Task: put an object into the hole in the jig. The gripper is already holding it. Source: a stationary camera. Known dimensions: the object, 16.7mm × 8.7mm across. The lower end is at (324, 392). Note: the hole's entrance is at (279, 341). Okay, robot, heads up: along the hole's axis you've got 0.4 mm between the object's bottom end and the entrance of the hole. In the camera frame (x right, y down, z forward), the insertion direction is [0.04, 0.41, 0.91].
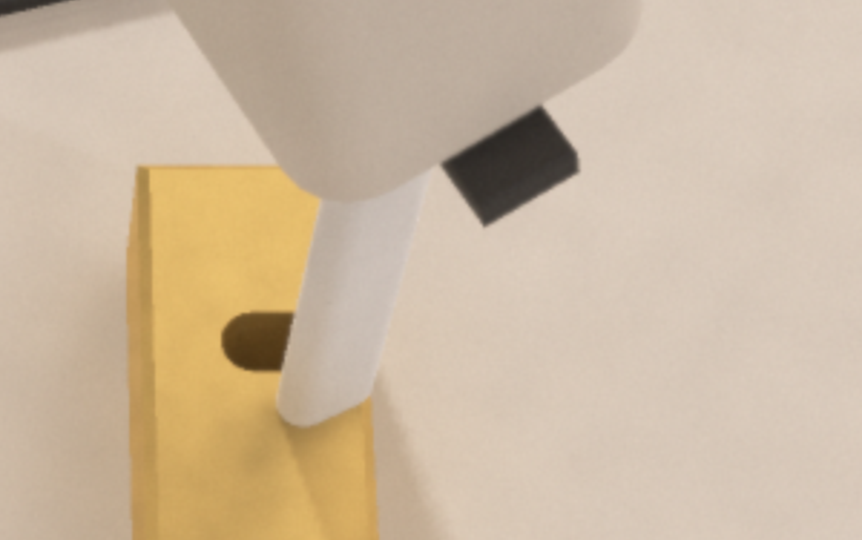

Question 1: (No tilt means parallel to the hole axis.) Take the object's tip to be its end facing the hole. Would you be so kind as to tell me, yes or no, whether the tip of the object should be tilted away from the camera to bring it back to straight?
Yes

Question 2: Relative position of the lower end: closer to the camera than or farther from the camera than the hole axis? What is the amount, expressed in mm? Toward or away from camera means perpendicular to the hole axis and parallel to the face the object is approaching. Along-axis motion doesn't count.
closer, 7.6 mm

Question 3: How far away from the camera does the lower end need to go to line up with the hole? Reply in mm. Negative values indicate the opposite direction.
+7.6

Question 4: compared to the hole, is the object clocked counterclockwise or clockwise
counterclockwise

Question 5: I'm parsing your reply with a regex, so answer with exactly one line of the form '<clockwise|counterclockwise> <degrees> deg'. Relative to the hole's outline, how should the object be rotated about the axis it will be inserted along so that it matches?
clockwise 28 deg
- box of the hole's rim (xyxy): [221, 311, 337, 371]
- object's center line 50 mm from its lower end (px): (364, 233)
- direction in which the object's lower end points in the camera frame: [0.03, 0.43, 0.90]
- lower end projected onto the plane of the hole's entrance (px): (324, 394)
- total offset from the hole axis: 11.7 mm
